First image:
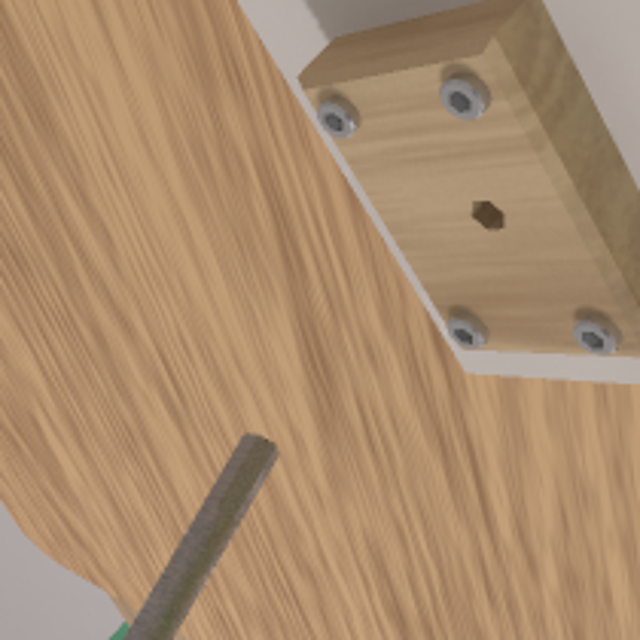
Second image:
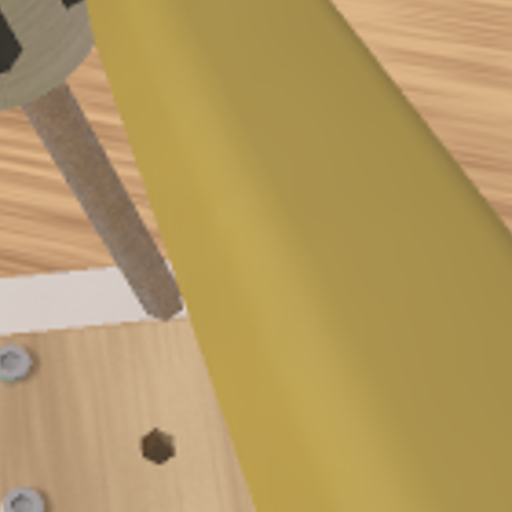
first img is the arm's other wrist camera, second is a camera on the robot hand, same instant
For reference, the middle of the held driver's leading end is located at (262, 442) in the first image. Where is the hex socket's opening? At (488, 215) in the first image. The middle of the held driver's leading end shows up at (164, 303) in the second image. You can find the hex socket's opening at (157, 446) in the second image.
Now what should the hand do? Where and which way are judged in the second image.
Tilt the held driver's tail end 11° right and 4° farther from the camera, pivoting on its tip. Shift the held driver 2.2 mm left. Then slide it straight in.
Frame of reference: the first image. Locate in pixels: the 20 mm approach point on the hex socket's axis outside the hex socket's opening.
(385, 330)
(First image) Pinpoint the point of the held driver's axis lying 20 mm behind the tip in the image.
(176, 590)
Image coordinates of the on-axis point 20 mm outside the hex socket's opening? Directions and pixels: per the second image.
(151, 382)
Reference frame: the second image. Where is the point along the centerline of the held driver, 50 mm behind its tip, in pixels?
(44, 96)
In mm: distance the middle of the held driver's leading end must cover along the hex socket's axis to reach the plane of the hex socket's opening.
41.1 mm
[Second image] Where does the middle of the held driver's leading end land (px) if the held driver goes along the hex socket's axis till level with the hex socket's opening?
(174, 445)
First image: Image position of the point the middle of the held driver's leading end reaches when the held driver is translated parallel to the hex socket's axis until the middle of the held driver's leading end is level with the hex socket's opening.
(480, 200)
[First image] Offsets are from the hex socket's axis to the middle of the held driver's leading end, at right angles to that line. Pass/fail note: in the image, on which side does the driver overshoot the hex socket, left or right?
Left
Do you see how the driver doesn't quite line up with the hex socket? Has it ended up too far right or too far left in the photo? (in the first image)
It's ended up too far left.
